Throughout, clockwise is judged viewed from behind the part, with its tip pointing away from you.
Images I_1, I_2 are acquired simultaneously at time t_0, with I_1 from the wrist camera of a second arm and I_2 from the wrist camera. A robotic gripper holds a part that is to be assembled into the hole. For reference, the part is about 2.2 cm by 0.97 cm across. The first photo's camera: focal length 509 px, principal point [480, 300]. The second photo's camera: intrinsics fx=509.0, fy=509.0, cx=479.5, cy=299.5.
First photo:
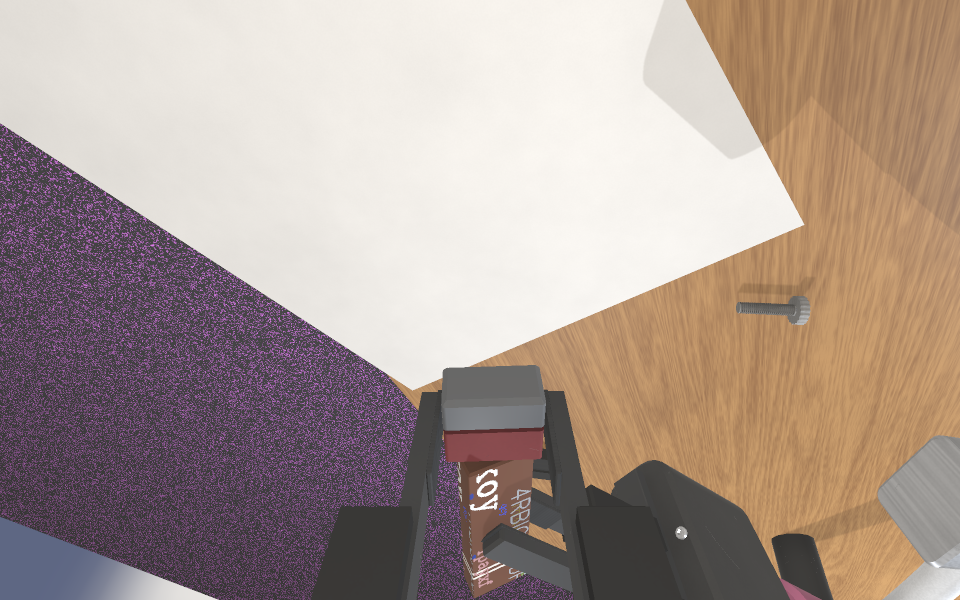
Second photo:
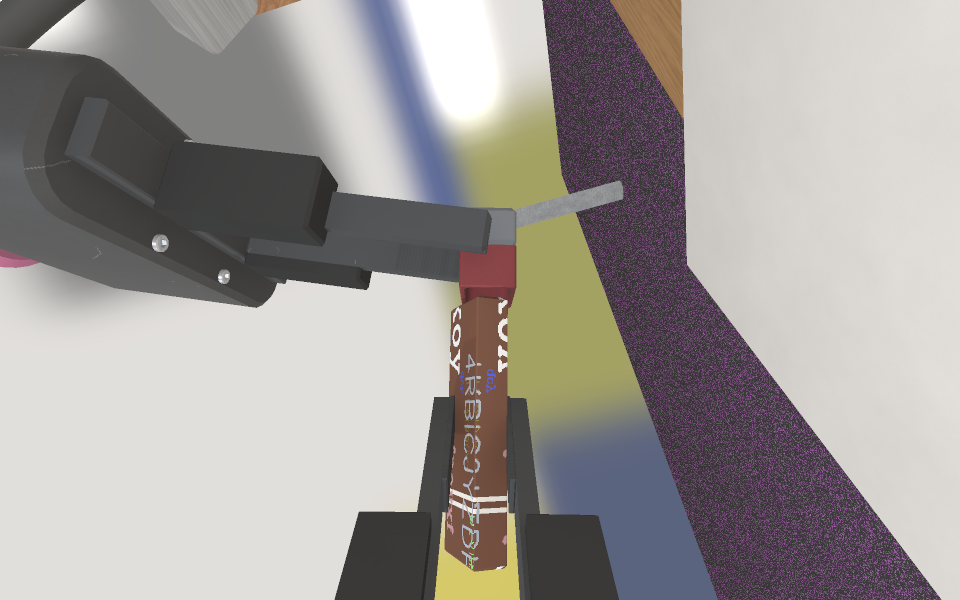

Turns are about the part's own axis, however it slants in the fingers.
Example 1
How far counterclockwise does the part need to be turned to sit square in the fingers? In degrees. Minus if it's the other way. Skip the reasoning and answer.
22.7

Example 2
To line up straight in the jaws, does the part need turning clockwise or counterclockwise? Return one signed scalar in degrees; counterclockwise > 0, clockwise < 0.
22.7
